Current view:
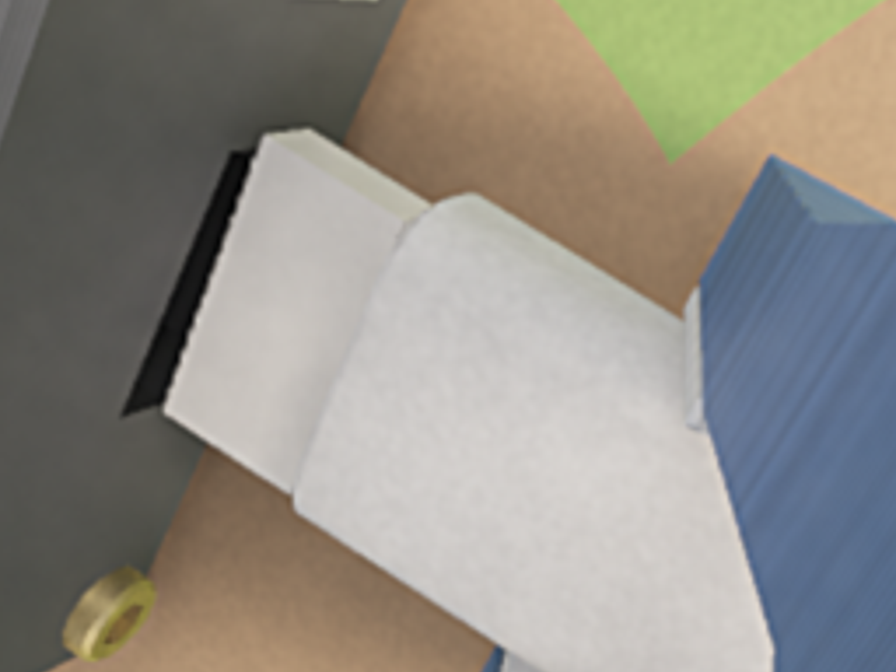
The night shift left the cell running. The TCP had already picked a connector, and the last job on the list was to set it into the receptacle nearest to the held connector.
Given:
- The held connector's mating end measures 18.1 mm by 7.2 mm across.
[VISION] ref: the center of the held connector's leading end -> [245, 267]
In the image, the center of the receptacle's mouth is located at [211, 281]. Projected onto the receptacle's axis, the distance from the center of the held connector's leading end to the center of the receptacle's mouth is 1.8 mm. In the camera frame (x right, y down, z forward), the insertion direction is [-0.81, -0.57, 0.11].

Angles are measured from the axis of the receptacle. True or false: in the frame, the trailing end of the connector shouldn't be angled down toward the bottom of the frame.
False
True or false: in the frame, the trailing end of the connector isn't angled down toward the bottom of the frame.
True
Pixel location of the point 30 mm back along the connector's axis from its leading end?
[678, 542]
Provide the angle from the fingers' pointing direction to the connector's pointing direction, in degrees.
69.8 deg
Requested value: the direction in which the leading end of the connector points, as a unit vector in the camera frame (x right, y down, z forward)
[-0.84, -0.53, 0.11]
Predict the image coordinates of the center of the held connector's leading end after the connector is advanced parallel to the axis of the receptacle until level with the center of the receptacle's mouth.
[222, 250]
